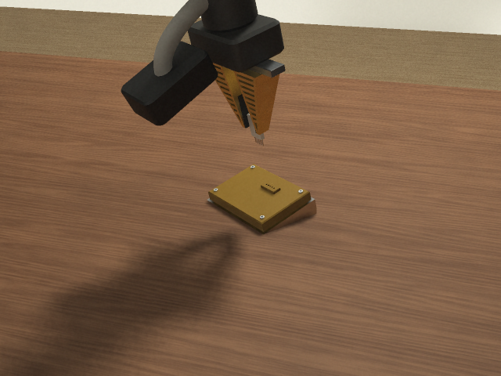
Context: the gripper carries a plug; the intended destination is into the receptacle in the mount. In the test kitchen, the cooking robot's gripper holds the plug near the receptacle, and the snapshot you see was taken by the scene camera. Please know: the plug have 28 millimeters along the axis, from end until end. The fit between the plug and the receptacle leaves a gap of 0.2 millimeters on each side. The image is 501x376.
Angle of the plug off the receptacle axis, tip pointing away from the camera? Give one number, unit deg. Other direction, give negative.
0
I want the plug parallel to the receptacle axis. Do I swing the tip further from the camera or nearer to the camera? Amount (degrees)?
0°
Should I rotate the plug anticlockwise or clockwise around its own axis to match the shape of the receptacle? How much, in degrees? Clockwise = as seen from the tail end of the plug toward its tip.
Can't tell exactly from this view: probably between 16° clockwise and 19° anticlockwise. A closer look or another angle would help.
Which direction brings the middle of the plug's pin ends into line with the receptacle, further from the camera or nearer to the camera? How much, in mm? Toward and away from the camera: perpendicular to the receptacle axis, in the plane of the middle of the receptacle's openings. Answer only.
0.5 mm nearer
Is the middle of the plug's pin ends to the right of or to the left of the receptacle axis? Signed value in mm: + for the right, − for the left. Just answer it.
-0.8
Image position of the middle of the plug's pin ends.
x=259, y=144
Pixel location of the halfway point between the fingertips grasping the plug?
x=255, y=128
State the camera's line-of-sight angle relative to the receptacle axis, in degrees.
56
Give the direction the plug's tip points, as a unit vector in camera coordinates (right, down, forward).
[0.20, 0.81, 0.55]
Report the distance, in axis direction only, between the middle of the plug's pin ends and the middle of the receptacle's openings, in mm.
44.2
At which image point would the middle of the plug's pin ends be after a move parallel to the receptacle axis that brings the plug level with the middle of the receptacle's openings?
x=269, y=186
